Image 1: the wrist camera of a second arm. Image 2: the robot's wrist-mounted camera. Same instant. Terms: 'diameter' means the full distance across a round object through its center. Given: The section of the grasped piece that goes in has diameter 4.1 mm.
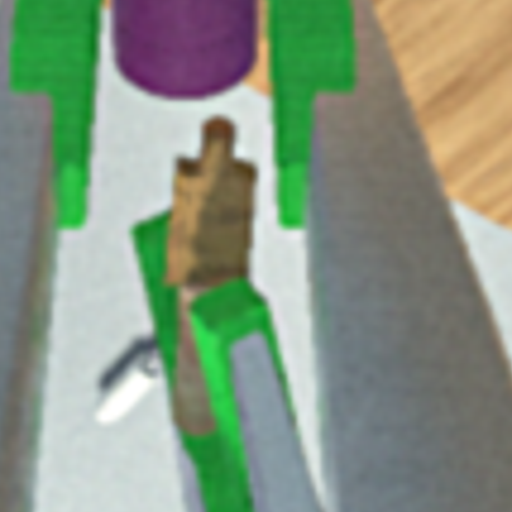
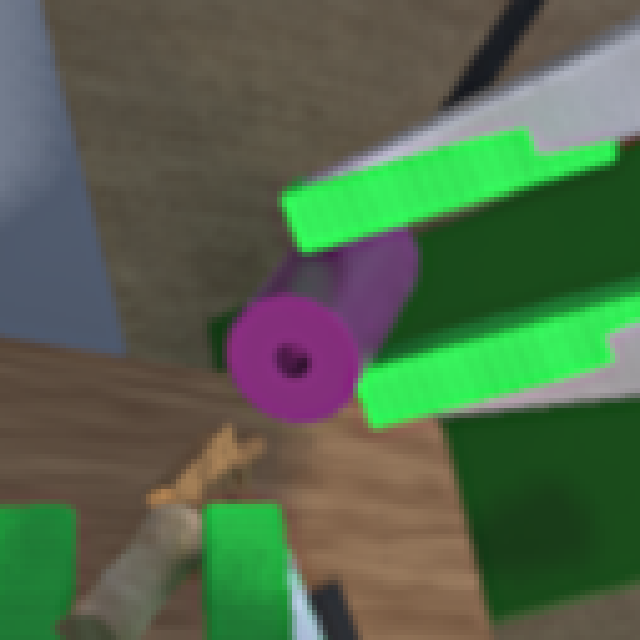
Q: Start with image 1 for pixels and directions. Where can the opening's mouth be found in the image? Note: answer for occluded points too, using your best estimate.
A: (185, 51)
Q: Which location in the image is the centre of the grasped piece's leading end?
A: (219, 127)
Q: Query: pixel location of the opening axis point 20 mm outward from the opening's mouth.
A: (185, 187)
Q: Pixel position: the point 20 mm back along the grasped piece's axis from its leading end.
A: (209, 253)
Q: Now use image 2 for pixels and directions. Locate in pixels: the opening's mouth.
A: (291, 361)
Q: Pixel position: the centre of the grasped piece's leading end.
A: (249, 446)
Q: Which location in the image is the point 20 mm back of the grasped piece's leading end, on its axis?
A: (189, 520)
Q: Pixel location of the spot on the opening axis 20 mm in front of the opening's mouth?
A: (244, 433)
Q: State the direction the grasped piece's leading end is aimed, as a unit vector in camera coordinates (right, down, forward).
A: [0.35, -0.23, 0.91]
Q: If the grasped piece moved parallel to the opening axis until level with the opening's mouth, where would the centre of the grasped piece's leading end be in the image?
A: (281, 396)
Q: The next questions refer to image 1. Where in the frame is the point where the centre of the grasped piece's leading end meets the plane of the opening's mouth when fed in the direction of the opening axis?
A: (219, 33)
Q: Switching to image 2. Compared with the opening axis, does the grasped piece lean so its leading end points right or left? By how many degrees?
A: 2° right
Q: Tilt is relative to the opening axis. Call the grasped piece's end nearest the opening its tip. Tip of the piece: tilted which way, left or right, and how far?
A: 2° to the right
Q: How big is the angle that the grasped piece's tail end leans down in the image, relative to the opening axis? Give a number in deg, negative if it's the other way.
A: -3
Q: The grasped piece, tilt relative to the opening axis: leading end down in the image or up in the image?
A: down
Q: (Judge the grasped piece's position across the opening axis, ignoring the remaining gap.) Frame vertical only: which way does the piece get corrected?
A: Toward the top
